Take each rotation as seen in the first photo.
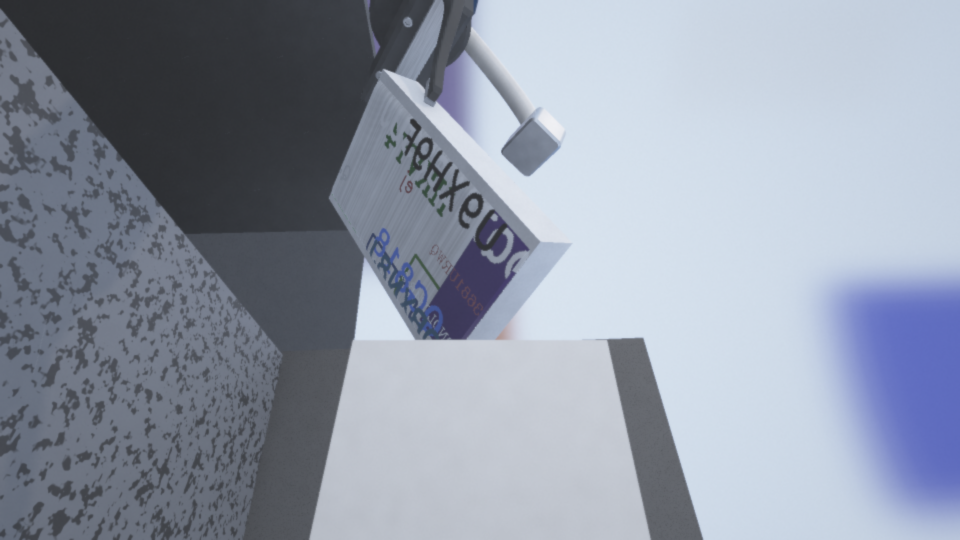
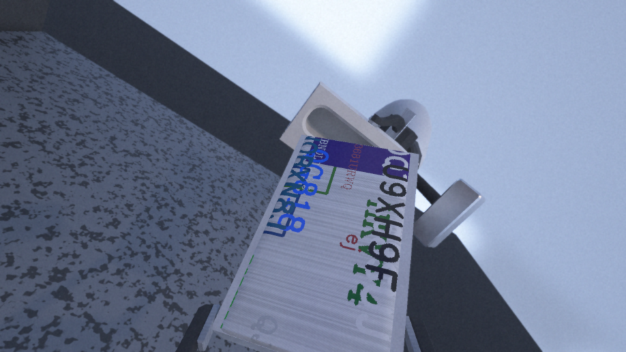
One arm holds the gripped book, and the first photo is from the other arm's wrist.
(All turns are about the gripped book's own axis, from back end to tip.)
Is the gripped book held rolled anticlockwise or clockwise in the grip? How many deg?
Clockwise, 3.6°
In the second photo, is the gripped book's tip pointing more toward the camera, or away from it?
Away
